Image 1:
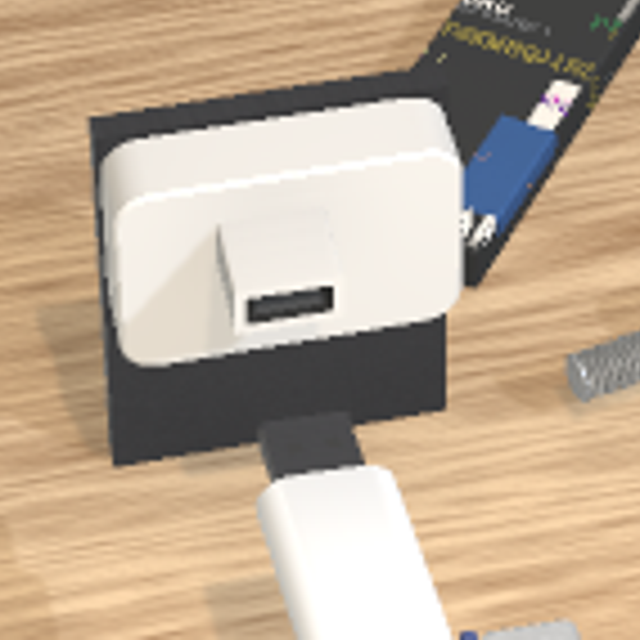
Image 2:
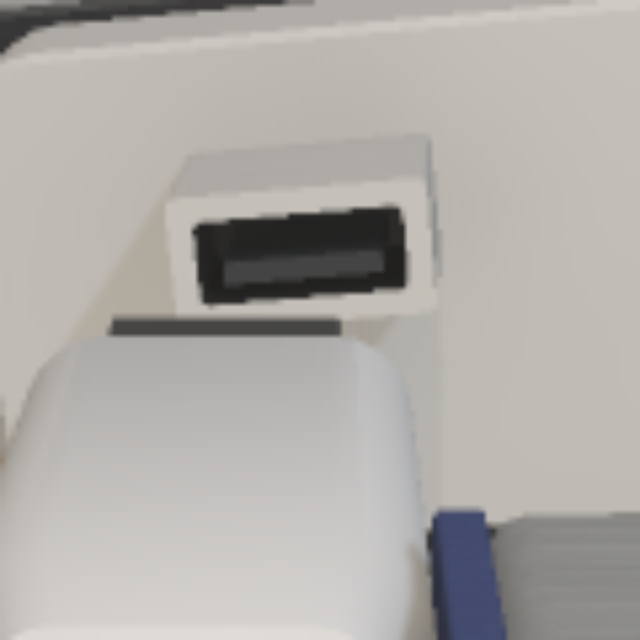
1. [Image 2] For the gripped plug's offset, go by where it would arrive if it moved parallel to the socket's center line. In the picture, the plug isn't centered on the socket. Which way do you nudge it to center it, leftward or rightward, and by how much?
Rightward, 2.7 mm
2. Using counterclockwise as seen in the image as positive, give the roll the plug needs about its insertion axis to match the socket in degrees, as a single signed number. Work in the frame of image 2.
6
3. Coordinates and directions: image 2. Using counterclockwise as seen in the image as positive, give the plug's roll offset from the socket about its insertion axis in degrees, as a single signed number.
-6
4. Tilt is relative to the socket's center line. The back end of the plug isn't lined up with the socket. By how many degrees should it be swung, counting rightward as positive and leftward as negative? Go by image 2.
-3°
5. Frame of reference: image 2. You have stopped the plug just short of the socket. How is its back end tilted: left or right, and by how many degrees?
Right, 3°
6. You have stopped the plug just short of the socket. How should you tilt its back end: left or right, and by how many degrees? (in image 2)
Left, 3°
